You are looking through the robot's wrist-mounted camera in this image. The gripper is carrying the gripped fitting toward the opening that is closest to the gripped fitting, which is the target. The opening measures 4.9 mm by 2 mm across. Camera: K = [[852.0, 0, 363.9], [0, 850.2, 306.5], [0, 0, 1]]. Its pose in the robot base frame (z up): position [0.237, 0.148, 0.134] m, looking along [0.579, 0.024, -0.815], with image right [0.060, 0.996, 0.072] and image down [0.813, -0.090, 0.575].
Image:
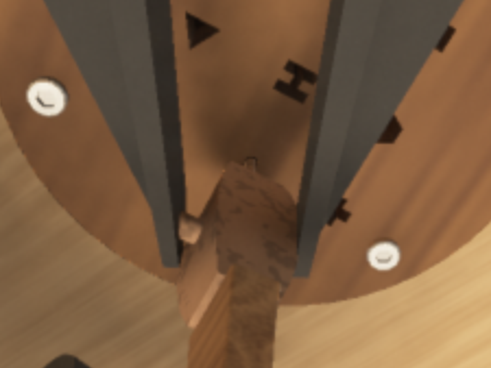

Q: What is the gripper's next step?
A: It's lined up and straight, so guide it straight in.
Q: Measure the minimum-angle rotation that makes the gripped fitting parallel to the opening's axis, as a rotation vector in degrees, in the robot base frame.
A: [0, 0, 0]
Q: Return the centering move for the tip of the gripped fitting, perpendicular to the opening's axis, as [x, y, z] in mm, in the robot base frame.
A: [0.1, 0.1, 0.0]
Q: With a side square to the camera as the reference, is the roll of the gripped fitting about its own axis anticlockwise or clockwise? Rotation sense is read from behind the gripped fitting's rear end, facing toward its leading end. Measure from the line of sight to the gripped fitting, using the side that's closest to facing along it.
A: Clockwise
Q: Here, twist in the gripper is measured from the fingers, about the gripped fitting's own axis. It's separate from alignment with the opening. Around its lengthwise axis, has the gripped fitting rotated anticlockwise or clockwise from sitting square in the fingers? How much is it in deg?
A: 22.7 deg clockwise
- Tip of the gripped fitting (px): [246, 169]
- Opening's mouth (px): [247, 169]
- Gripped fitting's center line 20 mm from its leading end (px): [241, 234]
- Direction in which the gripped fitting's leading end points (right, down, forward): [-0.07, -0.57, 0.82]
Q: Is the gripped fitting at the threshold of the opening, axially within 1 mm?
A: Yes
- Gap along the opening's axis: 0.1 mm
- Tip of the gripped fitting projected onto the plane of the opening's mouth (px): [246, 169]
